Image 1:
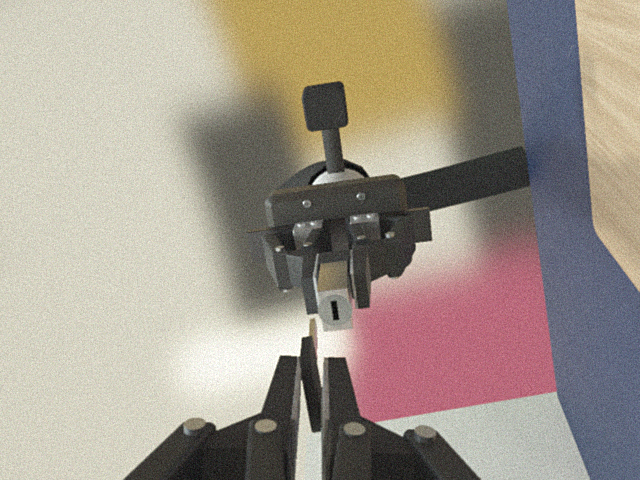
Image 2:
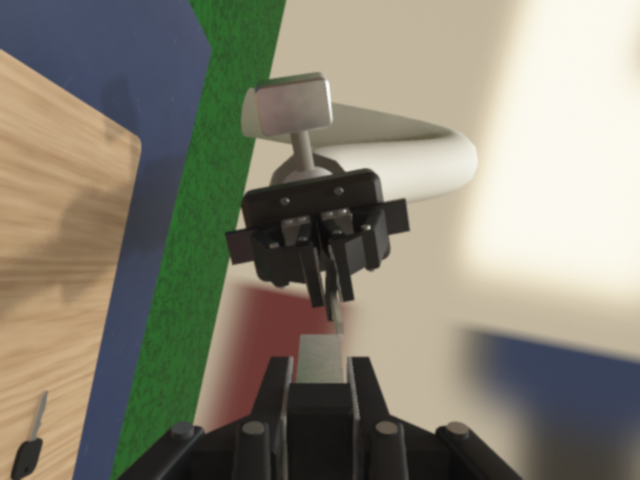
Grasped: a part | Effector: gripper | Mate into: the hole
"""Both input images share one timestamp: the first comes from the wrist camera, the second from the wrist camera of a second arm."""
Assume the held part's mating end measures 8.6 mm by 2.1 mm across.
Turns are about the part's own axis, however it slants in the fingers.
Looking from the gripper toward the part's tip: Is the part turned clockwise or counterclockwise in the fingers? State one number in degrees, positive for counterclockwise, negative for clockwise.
11.4

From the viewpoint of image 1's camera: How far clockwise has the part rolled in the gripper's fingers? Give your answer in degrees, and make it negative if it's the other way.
-11.4

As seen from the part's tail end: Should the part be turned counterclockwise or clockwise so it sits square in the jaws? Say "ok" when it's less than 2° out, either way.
clockwise

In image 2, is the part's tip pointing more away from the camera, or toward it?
toward
